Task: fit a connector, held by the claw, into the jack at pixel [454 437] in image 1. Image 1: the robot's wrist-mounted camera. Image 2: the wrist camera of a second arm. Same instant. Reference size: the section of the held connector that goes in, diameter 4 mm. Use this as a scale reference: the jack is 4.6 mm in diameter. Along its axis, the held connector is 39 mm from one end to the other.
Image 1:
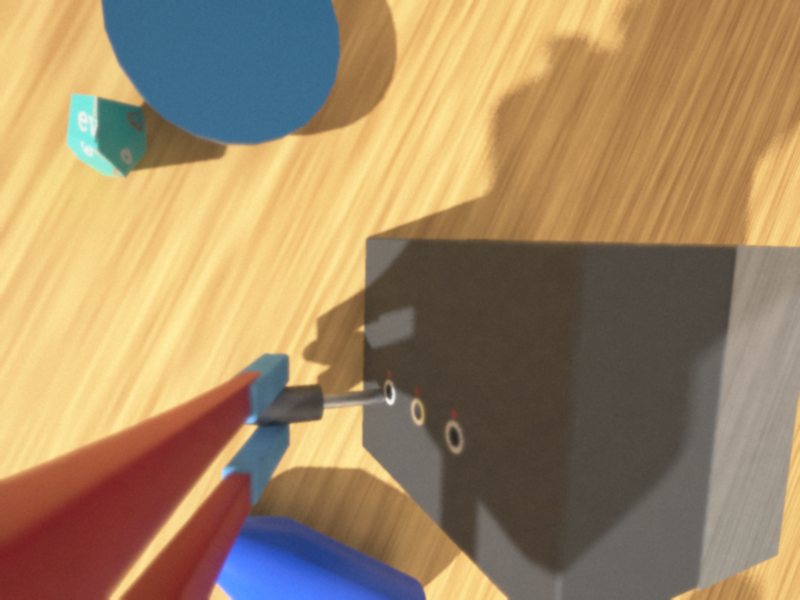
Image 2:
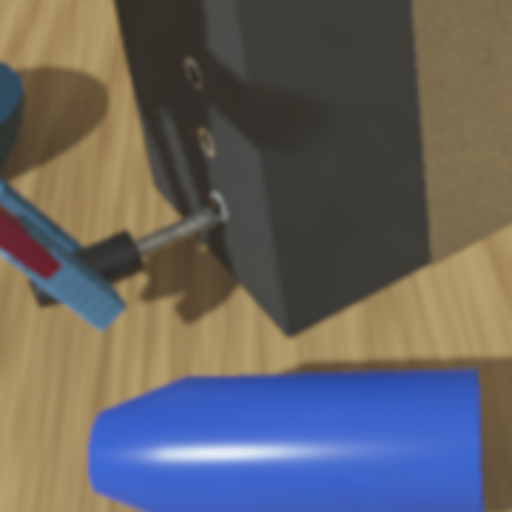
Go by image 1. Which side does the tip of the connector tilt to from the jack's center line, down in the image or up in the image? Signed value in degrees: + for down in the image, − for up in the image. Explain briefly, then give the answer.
Tip at [382, 395]
30 mm back along its center line: [271, 406]
If it were straight, that would be at [271, 409]
The difference has a component of 3.3 px up in the image
At about 4.11 px/mm, that's 3.3 / 4.11 = 0.8 mm
Its tail end leans asin(0.8 / 30) = 2° that way, so its tip points down in the image
=> 2

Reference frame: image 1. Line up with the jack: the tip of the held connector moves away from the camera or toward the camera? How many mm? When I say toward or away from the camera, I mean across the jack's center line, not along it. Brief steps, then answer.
Image 1: tip at [382, 395], jack at [454, 437]
Image 2: tip at [214, 215], jack at [193, 73]
Let g be the gap along the axis, d the offset away from image 1's camera, and s the offset downward in image 1
s ≈ -12.0 mm
In image 1 it looks 17.1 mm out along the axis: 0.86 g + 0.5 d + 0.03 s = 17.1
In image 2 it looks 29.2 mm across the axis (down is positive): 0.98 d + 0.18 s = 29.2
Solving: g = 1.7 mm, d = 32.0 mm
=> 32.0 mm toward

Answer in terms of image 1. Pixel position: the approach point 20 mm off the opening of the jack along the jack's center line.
[367, 452]

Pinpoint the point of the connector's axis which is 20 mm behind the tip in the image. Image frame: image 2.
[125, 254]

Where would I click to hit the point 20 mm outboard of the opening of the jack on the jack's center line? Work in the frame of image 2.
[98, 111]

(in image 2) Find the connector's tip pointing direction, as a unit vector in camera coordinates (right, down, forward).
[0.83, -0.33, 0.45]

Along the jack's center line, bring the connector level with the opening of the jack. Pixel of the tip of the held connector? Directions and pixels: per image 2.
[222, 212]

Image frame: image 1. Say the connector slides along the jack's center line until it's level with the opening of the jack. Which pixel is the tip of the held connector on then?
[388, 395]

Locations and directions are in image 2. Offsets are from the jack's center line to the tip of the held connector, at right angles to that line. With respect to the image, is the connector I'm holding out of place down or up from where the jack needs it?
down

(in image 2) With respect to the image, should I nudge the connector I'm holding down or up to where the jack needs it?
up
